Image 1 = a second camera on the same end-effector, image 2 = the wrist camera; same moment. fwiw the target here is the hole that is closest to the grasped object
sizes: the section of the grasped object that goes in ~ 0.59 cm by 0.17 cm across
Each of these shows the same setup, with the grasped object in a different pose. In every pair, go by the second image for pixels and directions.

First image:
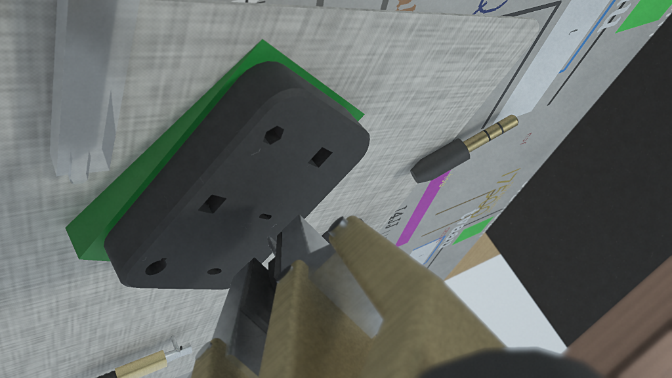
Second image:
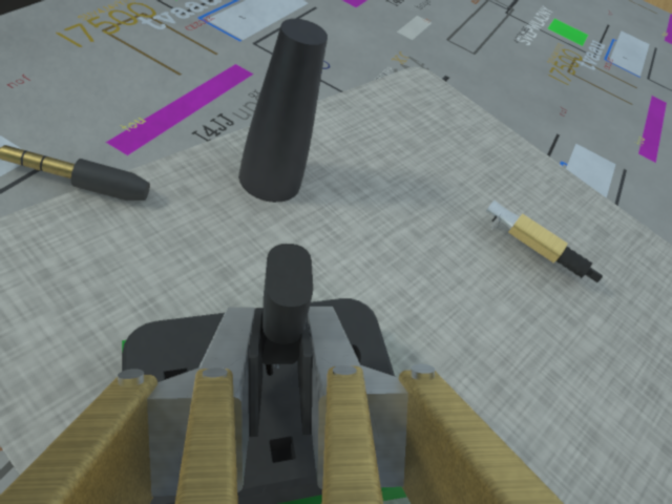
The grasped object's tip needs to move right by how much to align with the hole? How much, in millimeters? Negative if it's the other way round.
-2.0
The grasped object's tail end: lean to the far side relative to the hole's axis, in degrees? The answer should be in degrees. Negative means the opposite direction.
-5.0
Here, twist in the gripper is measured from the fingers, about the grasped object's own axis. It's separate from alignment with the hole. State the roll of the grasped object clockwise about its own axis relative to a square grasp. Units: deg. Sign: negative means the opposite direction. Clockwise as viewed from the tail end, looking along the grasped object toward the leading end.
-1.1
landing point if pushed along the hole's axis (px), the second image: (274, 378)

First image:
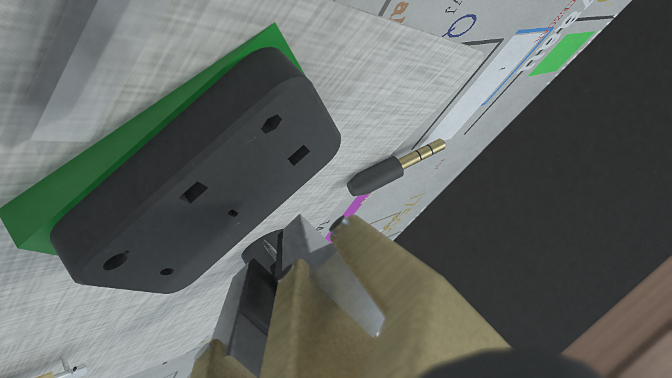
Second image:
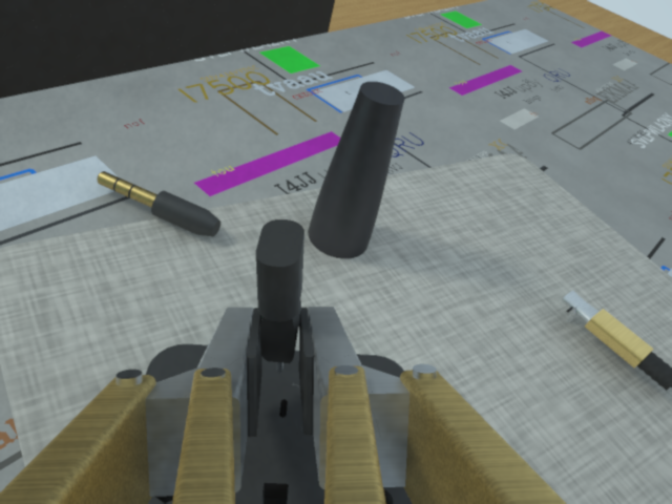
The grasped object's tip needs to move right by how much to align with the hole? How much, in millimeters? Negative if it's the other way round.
1.0
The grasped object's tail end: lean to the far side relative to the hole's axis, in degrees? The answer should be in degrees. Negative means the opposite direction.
0.1
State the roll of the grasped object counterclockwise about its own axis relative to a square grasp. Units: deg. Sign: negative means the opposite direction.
-8.3
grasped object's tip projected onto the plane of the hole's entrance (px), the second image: (280, 393)

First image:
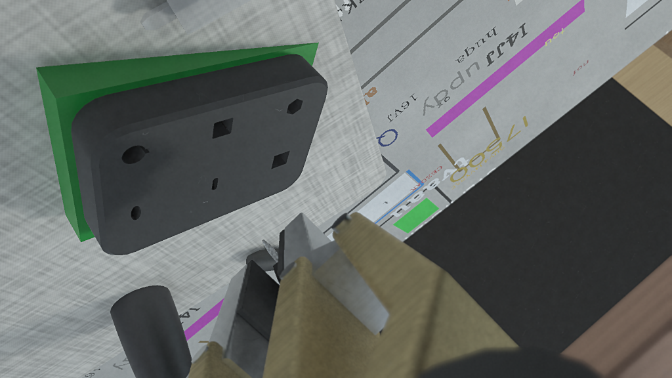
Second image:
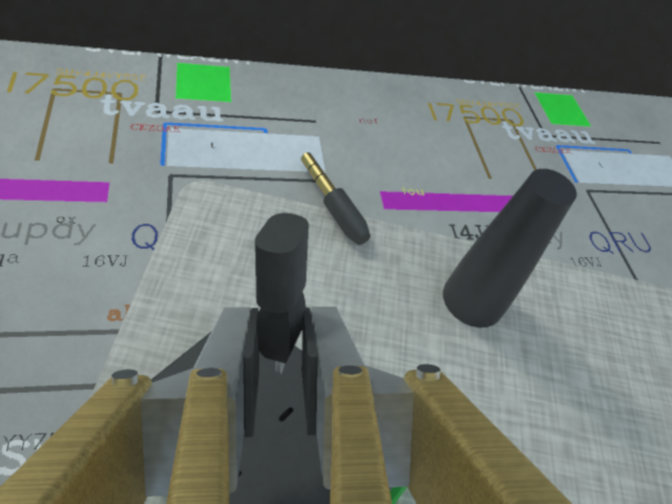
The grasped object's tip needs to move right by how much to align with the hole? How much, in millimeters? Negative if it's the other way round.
2.0
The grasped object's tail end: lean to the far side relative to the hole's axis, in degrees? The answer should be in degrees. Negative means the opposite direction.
9.0
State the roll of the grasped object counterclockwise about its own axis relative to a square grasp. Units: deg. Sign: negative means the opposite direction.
-20.7
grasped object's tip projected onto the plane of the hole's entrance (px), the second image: (279, 421)

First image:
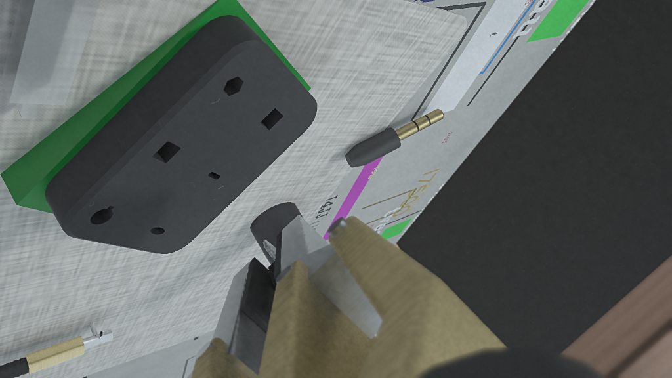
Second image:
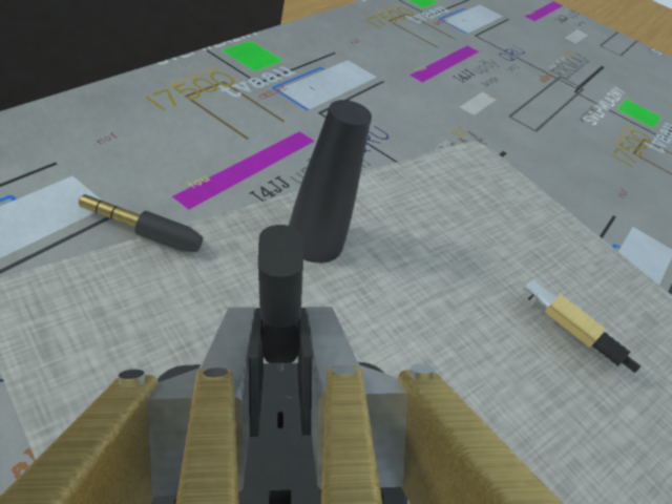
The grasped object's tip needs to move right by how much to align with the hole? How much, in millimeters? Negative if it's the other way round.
0.0
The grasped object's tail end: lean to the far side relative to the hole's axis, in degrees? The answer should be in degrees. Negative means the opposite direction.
0.0
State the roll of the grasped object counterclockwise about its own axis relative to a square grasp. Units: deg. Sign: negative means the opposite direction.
0.0
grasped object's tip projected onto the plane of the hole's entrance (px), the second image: (280, 419)

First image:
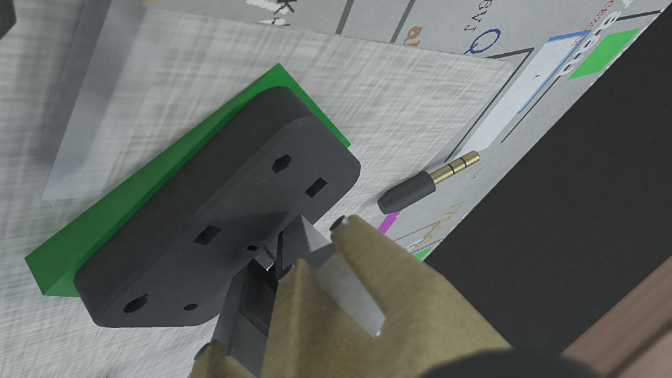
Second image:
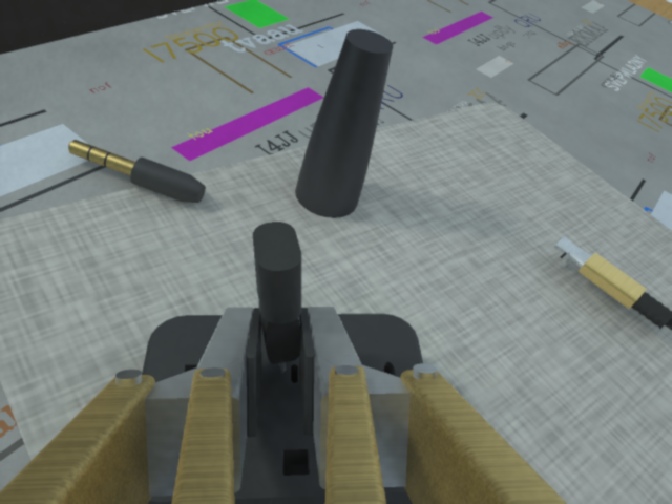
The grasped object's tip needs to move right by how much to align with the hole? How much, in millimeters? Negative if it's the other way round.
3.6
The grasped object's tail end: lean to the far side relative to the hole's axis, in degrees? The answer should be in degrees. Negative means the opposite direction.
2.0
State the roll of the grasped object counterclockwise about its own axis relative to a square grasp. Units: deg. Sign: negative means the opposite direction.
9.5
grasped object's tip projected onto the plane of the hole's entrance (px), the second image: (282, 369)
